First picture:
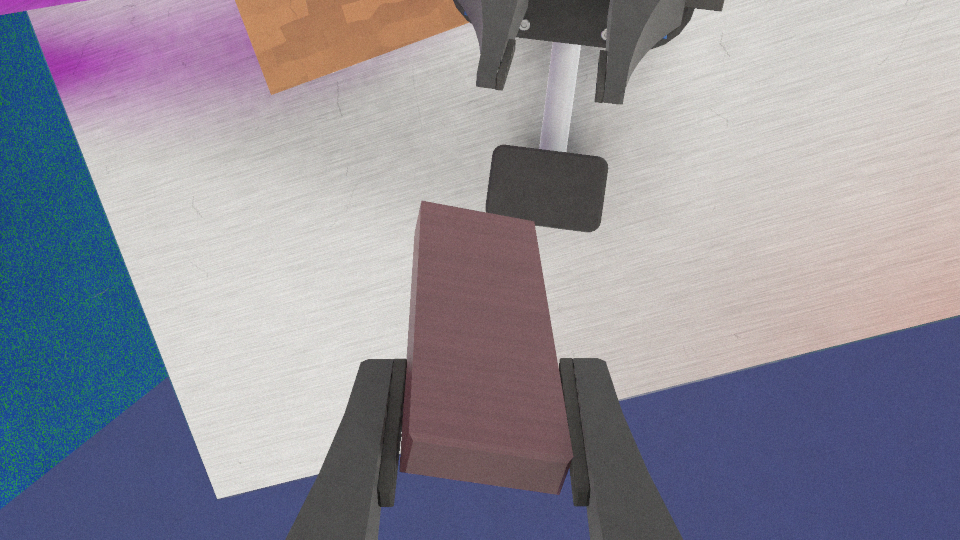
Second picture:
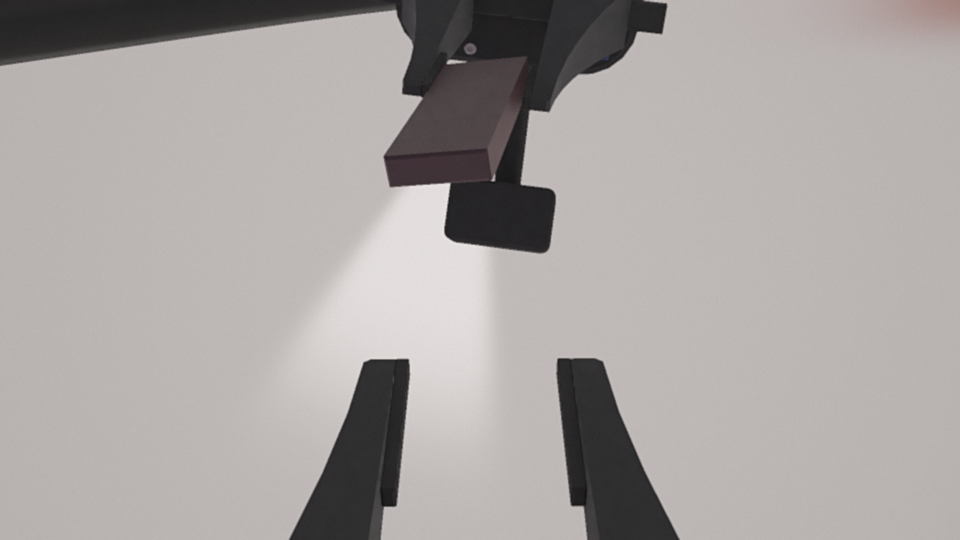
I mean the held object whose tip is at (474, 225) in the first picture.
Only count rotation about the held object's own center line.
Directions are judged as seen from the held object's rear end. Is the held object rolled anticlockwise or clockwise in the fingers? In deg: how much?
13° clockwise

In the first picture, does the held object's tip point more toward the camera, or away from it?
Away

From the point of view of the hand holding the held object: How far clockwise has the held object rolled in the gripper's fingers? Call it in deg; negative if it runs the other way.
13

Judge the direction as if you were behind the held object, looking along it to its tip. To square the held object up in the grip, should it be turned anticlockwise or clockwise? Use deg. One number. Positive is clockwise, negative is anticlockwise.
-13

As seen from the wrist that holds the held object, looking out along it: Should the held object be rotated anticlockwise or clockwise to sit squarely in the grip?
Anticlockwise
